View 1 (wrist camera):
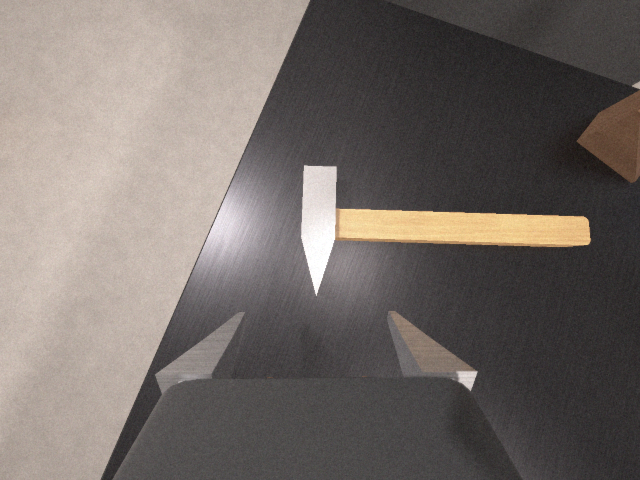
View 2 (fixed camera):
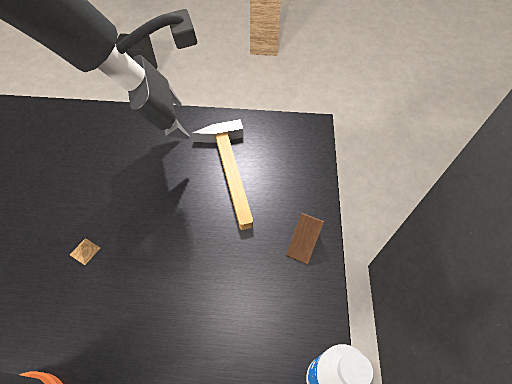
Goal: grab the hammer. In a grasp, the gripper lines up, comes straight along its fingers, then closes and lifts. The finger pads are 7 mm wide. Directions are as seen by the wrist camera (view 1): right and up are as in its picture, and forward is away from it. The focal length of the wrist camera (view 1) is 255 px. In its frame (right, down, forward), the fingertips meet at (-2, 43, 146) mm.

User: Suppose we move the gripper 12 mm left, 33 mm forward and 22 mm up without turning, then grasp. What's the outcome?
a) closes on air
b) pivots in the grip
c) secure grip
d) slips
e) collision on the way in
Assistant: a
